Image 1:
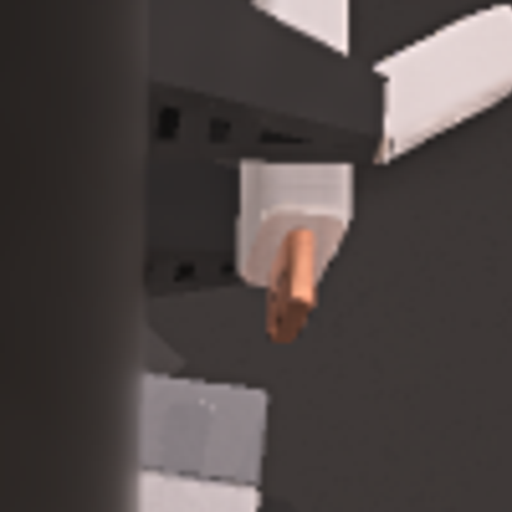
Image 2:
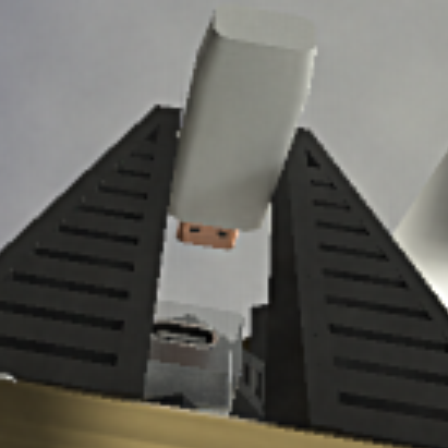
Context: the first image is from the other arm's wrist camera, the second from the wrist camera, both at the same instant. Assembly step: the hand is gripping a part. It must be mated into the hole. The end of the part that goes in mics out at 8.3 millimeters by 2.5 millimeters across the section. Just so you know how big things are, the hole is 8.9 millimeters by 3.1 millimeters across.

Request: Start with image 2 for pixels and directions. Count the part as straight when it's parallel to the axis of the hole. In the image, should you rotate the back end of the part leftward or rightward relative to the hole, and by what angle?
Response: Leftward, 2°

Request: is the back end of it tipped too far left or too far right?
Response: right

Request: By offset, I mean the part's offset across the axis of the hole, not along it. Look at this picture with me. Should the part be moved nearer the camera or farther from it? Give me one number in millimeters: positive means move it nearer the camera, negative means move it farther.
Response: +8 mm

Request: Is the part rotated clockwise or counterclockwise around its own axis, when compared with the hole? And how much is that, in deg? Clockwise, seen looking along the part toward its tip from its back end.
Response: Counterclockwise, 2°

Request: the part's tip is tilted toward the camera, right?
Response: no
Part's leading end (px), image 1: (290, 322)
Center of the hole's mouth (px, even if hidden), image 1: (185, 428)
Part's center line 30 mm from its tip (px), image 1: (294, 37)
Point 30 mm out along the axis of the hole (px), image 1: (221, 138)
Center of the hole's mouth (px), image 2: (182, 333)
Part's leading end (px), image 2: (204, 240)
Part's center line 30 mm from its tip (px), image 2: (252, 71)
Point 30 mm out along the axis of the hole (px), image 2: (217, 170)
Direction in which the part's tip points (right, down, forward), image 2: [-0.13, 0.71, 0.69]
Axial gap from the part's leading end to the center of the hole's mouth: 11 mm
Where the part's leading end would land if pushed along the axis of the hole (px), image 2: (193, 293)
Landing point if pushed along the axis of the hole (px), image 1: (280, 436)
